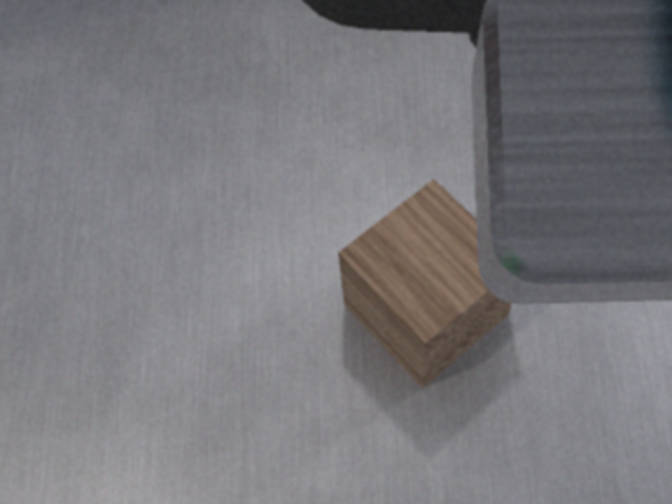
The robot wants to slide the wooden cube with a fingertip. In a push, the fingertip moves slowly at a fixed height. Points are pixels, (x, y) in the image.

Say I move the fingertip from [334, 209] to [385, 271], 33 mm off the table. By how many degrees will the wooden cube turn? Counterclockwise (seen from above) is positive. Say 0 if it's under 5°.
19
